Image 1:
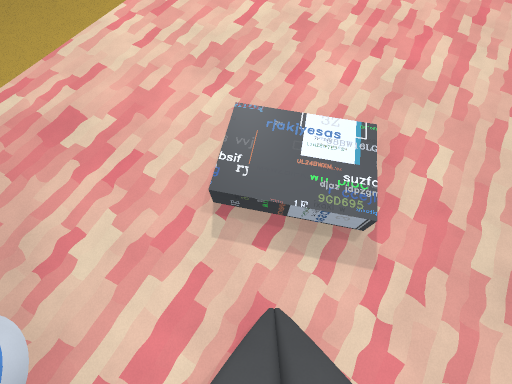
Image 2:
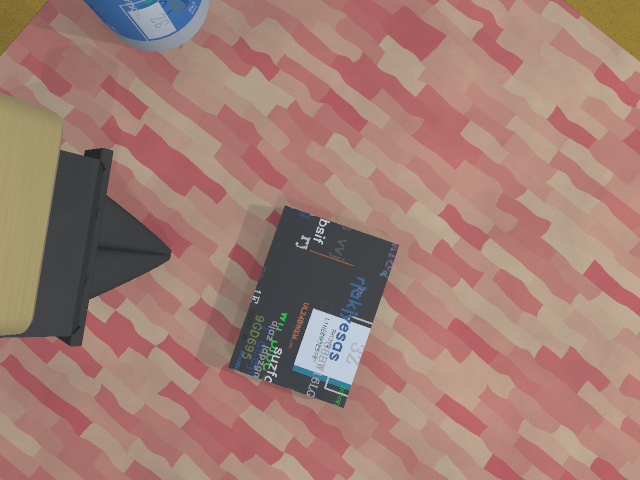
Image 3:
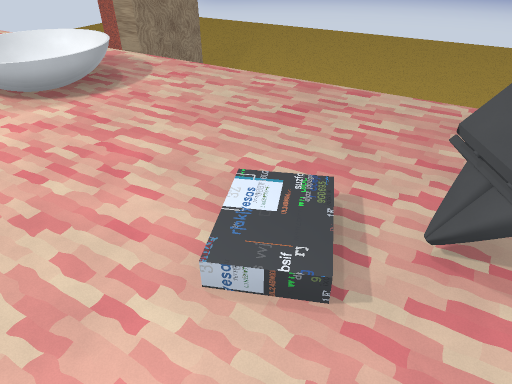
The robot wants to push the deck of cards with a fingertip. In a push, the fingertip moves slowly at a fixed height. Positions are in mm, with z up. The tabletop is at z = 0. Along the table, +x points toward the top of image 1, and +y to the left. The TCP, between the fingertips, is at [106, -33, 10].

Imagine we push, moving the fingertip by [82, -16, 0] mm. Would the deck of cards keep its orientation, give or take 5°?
Yes
